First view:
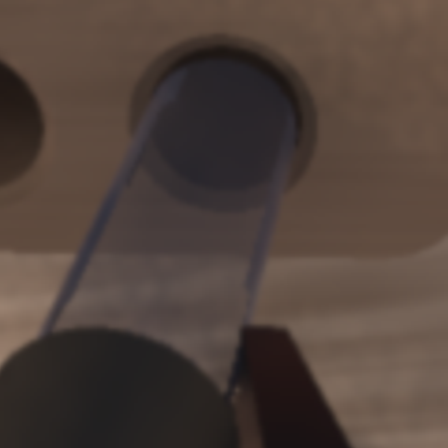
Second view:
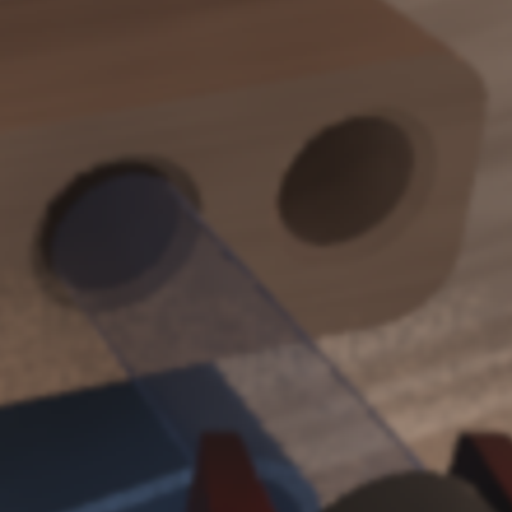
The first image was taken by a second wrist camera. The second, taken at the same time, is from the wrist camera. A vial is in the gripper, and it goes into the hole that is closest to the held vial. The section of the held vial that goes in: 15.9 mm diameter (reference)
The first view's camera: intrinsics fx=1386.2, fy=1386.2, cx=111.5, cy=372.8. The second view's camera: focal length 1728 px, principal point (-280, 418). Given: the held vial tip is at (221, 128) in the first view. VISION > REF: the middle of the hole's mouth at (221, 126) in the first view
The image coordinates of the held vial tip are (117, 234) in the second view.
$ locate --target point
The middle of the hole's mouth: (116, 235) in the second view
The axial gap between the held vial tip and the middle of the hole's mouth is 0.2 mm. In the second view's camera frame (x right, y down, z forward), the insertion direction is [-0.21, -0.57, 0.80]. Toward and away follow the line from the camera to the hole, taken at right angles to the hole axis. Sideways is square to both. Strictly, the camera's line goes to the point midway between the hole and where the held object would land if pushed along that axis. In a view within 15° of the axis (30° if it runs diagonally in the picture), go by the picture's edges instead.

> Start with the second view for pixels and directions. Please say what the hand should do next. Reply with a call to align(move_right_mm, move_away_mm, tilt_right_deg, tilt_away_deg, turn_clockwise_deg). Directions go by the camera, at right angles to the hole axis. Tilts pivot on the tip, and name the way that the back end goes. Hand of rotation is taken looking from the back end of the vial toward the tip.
align(-0.1, 0.1, 0, 0, 0)
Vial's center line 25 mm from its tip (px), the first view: (182, 237)
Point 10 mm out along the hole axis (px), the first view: (207, 166)
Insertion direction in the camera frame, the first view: [0.21, -0.54, 0.82]
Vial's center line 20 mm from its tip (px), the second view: (194, 330)
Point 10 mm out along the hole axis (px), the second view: (153, 280)
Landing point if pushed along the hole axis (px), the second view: (117, 234)
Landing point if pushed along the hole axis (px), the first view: (221, 128)
